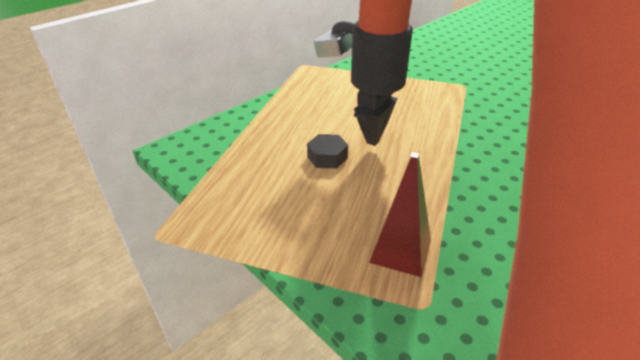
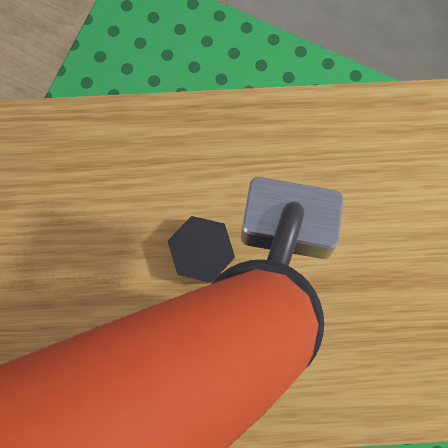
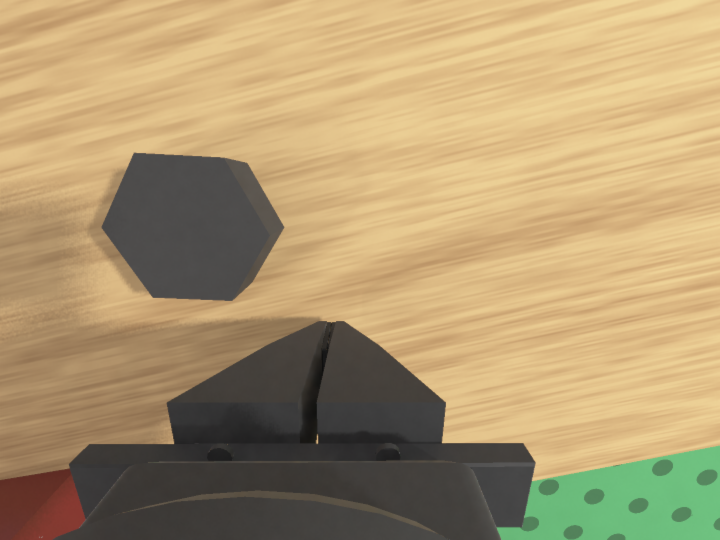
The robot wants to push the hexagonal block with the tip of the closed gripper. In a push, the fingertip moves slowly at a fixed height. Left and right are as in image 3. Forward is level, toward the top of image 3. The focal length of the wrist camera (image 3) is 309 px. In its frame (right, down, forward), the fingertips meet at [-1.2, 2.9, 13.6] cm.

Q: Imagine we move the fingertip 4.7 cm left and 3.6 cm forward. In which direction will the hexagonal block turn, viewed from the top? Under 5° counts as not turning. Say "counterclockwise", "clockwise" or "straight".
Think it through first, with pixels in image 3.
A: The push goes from [331, 334] to [215, 255].
In image 3, it goes mostly left.
The center of mass is at [202, 227].
The push's line passes below the center of mass.
Pushing left, below the center of mass, turns it clockwise.
Answer: clockwise

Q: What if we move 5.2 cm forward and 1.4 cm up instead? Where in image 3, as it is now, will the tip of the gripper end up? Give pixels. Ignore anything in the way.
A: [325, 219]
